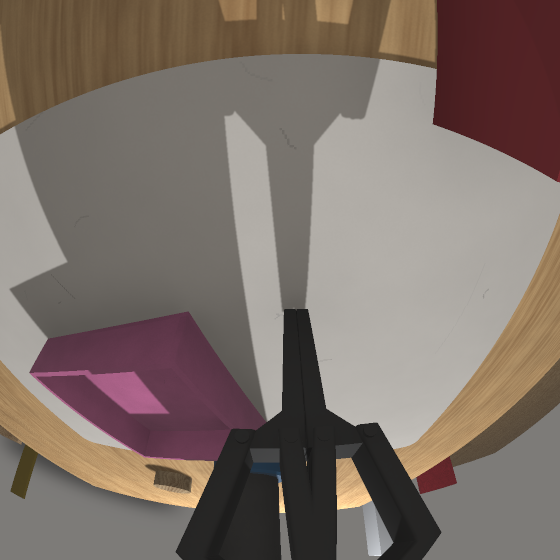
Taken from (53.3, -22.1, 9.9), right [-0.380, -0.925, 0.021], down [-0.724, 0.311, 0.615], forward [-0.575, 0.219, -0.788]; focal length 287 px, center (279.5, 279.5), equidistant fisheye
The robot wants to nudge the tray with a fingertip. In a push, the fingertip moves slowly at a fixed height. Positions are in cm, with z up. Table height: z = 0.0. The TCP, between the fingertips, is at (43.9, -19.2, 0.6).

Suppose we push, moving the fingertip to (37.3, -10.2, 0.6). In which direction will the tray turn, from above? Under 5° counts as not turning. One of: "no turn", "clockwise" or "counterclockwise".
clockwise

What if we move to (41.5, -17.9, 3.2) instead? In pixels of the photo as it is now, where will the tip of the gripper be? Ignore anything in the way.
(288, 399)
